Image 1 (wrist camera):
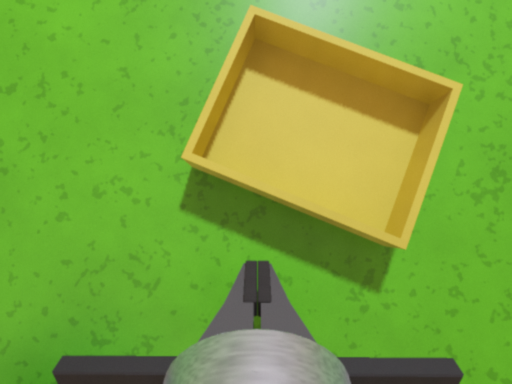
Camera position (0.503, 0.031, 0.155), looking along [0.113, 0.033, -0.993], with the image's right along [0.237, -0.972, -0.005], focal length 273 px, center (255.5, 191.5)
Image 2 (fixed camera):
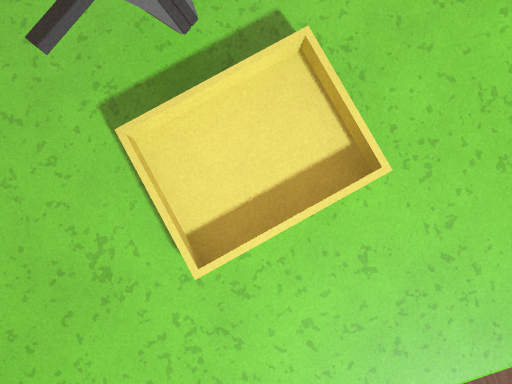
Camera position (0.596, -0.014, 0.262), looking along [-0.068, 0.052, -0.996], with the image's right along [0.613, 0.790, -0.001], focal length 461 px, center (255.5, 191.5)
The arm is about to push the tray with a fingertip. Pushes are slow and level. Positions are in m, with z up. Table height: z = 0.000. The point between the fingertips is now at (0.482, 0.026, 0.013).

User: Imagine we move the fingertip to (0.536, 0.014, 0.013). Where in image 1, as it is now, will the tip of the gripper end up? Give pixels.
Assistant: (303, 170)

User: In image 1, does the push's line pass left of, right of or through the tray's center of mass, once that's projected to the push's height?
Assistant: Through it

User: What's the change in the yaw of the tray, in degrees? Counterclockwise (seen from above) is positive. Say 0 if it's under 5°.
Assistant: 0
